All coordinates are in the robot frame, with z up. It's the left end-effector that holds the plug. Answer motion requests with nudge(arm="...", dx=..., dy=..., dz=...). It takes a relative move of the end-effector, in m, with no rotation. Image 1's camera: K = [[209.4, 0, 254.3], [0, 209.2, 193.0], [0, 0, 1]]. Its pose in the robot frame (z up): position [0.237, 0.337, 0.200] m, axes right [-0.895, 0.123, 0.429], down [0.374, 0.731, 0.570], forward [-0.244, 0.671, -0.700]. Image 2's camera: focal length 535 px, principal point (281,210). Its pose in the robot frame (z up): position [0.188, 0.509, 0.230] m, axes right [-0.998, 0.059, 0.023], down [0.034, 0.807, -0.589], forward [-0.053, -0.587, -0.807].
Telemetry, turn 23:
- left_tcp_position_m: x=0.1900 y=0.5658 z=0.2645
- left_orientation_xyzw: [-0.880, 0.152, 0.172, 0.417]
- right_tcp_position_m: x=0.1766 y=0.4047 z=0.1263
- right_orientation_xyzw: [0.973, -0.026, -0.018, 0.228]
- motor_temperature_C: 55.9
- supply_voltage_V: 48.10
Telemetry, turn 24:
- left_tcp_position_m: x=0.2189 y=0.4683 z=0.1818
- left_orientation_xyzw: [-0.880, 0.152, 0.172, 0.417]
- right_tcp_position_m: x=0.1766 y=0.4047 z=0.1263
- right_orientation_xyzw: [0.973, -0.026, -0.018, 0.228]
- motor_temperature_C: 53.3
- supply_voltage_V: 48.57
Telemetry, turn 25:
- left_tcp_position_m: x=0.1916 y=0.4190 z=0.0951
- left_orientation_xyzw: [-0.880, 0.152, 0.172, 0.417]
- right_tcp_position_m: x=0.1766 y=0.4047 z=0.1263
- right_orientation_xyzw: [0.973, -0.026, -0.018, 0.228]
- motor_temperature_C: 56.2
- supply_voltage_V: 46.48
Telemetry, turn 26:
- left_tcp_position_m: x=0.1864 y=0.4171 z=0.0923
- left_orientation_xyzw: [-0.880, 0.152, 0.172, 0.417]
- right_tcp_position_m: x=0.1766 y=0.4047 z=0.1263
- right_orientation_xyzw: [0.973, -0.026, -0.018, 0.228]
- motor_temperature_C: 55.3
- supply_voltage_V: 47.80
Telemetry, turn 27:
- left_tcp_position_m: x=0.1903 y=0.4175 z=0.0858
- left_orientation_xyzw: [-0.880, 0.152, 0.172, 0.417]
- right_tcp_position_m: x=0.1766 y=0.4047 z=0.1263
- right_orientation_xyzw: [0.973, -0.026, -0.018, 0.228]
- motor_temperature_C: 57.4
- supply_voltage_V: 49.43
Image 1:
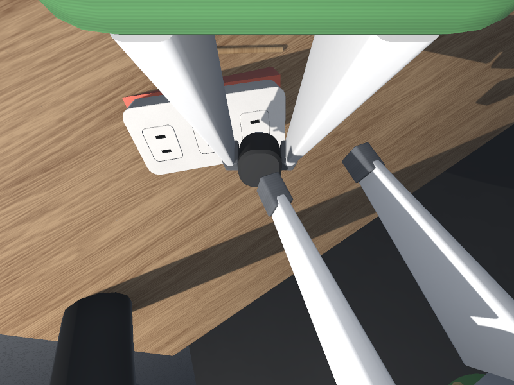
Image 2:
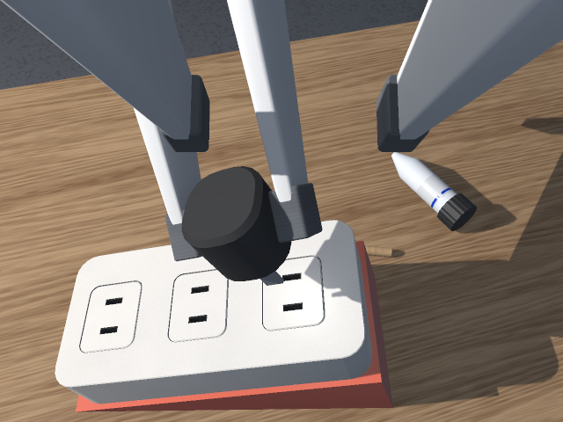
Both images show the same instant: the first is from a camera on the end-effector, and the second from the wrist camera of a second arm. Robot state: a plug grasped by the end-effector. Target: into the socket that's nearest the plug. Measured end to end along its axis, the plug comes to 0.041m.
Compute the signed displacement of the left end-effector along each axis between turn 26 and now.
x=0.0039 y=0.0004 z=-0.0065
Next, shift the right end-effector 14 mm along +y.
nudge(arm="right", dx=0.0000, dy=0.0140, dz=0.0000)
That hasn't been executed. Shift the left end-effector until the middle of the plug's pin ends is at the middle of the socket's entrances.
nudge(arm="left", dx=-0.0062, dy=0.0002, dz=-0.0188)
